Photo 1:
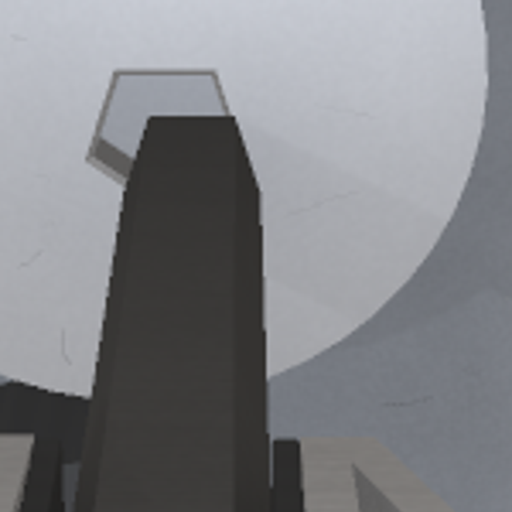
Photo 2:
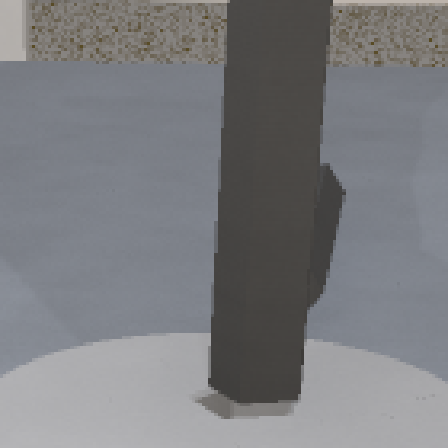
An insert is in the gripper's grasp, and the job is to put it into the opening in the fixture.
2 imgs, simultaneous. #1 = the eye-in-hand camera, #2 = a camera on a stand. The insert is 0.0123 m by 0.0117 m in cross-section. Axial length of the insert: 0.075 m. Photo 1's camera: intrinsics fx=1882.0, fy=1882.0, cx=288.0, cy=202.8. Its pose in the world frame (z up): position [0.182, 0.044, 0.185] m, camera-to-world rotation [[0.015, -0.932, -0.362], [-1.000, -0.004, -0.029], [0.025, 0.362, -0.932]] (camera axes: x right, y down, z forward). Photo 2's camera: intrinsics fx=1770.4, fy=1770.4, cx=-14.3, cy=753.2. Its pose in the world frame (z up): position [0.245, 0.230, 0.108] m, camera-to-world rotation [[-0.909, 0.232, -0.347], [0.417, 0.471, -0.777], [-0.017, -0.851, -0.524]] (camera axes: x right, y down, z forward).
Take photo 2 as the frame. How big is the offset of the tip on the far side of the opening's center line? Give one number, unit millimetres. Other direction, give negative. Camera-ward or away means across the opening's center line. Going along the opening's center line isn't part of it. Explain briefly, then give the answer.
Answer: Photo 2: tip at (259, 388), opening at (246, 399)
Photo 1: tip at (192, 171), opening at (165, 136)
Let g be the gap along the axis, d the offset away from photo 2's camera, and s the offset to the right in photo 2
s ≈ 1.5 mm
In photo 2 it looks 1.4 mm out along the axis: 0.94 g + 0.35 d = 1.4
In photo 1 it looks 2.6 mm across the axis (right is positive): 0.89 d - 0.45 s = 2.6
Solving: g = 0.1 mm, d = 3.7 mm
Answer: 3.7
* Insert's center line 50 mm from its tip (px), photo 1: (174, 442)
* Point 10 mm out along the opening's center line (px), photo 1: (161, 176)
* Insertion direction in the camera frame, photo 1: [-0.03, -0.36, 0.93]
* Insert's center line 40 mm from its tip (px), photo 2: (281, 56)
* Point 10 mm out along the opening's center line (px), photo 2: (251, 321)
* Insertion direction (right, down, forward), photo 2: [0.02, 0.85, 0.52]
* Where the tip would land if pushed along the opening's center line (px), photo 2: (259, 389)
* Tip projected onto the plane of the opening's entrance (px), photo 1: (192, 171)
